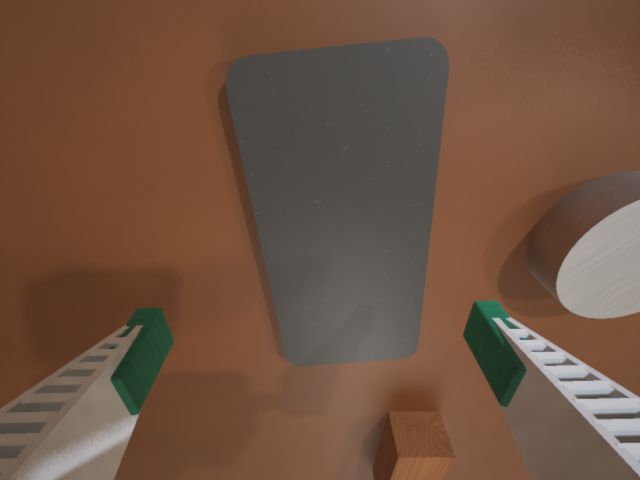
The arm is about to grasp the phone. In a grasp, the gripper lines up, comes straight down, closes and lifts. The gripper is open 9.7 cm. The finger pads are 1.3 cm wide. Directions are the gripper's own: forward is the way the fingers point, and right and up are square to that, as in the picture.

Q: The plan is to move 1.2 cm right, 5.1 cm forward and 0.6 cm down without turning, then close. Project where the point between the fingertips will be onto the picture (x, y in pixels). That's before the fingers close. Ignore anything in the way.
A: (341, 250)

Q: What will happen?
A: It's held firmly, and lifts cleanly.

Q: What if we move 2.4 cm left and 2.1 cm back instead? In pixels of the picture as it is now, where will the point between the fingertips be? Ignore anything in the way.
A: (230, 381)

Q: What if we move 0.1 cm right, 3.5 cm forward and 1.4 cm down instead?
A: (319, 285)

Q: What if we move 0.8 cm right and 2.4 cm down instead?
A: (341, 368)
